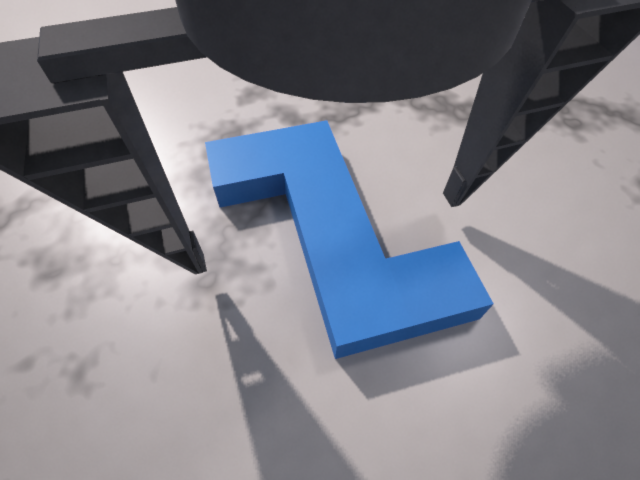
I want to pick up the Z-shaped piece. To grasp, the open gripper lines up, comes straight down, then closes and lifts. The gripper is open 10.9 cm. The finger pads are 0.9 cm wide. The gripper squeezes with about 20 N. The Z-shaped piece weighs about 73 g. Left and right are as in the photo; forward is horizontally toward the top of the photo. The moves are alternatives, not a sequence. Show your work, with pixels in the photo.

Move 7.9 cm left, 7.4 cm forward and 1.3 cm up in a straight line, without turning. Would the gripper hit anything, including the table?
Path of the gripper's tip: (332, 229) to (173, 90)
Height above the table: 1.2 cm to 2.6 cm
Nothing is in the way.
Answer: No.

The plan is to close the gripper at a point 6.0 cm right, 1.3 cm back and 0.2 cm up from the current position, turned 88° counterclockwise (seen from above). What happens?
Open fingertips: (425, 160) and (557, 387)
Their height above the table: 1.5 cm
Way in: clear.
Between the pads: nothing. They close 0.1 cm to the side of it.
Answer: The fingers miss it, and close on air.

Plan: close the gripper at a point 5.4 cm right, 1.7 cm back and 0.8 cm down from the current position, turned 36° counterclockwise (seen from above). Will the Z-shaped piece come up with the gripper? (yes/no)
Open fingertips: (394, 380) and (510, 195)
Their height above the table: 0.4 cm
Way in: clear.
The fingers overlap it by 1.2 cm from their tips.
They meet a corner or a slope.
That's too steep for friction to hold.
Answer: no

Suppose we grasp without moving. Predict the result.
Open fingertips: (205, 262) and (446, 200)
Their height above the table: 1.2 cm
Way in: clear.
The fingers overlap it by 0.3 cm from their tips.
Width at the pads: 2.9 cm
Once gripped, the pads press on it head-on.
Weight: about 73 g
Center of mass: (330, 223), 0.7 cm horizontally from the middle of where it's gripped
The pads can hold that.
Answer: It's held firmly, and lifts cleanly.

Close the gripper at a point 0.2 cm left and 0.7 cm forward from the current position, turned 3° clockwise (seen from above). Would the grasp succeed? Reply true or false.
Open fingertips: (202, 241) and (442, 193)
Their height above the table: 1.2 cm
Way in: clear.
The fingers overlap it by 0.4 cm from their tips.
Width at the pads: 2.9 cm
Once gripped, the pads press on it head-on.
Weight: about 73 g
Center of mass: (330, 223), 0.1 cm horizontally from the middle of where it's gripped
The pads can hold that.
Answer: true

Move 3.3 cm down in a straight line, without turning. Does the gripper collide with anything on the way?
Path of the gripper's tip: (332, 229) to (330, 267)
Height above the table: 1.2 cm to -2.1 cm
After 1.3 cm, a finger hits the table at (443, 223).
Answer: Yes

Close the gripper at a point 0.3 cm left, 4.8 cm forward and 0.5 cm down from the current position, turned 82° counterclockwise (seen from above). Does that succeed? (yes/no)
Open fingertips: (307, 88) and (345, 248)
Their height above the table: 0.7 cm
Way in: a finger hits the Z-shaped piece at (337, 240).
Answer: no

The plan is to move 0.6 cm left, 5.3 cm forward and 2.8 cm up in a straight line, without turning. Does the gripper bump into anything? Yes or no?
Path of the gripper's tip: (332, 229) to (320, 94)
Height above the table: 1.2 cm to 4.1 cm
Nothing is in the way.
Answer: No
